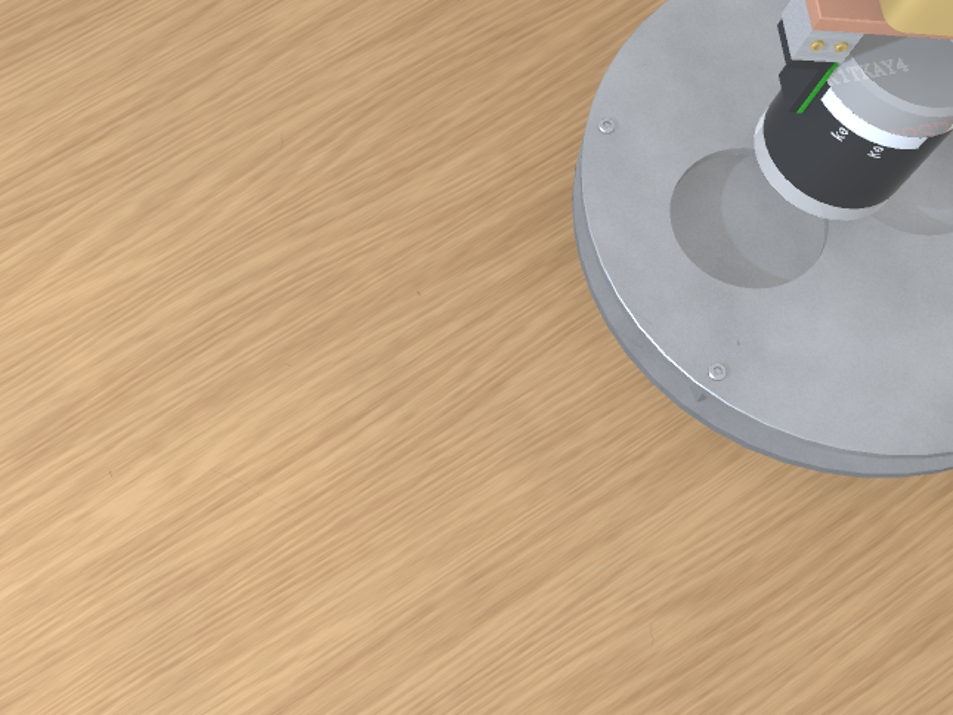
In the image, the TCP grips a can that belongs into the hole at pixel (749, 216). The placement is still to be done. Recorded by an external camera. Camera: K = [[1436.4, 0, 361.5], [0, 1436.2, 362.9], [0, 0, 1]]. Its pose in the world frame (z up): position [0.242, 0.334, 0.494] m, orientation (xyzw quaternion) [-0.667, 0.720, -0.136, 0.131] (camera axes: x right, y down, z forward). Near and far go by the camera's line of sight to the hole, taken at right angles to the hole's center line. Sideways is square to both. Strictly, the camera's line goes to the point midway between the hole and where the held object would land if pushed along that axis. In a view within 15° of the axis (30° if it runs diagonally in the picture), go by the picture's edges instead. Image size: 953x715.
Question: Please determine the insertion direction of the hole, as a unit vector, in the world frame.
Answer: [0.00, 0.00, -1.00]

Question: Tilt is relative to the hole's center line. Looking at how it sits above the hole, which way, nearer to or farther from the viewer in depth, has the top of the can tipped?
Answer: Away from the viewer

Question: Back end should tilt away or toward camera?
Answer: toward

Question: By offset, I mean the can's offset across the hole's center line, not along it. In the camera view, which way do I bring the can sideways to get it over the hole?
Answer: To the left

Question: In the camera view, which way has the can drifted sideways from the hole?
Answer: To the right

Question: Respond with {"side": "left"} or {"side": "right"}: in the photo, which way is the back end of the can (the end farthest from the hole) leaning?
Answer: {"side": "right"}

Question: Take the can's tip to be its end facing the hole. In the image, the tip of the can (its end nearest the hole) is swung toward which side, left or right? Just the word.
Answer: left

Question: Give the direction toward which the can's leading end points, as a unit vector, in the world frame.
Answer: [-0.06, 0.18, -0.98]

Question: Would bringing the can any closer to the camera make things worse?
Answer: No

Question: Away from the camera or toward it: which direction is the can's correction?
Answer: Toward the camera.

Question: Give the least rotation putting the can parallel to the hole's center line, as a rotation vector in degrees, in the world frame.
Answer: [-11, -3, 0]

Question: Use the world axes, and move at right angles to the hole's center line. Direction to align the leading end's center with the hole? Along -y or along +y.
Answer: +y

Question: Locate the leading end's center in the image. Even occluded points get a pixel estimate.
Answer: [822, 159]

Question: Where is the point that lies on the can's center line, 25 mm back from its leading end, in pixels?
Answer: [855, 119]

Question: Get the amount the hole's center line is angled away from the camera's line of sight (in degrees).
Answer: 31

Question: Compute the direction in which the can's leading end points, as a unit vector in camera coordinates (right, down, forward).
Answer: [-0.17, 0.43, 0.89]

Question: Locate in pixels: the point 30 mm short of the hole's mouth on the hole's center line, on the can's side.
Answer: [770, 176]

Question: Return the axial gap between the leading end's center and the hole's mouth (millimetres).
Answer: 16.1

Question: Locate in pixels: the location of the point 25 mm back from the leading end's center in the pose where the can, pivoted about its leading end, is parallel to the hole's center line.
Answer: [843, 123]

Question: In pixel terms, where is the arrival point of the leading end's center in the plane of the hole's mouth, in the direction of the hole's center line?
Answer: [809, 181]
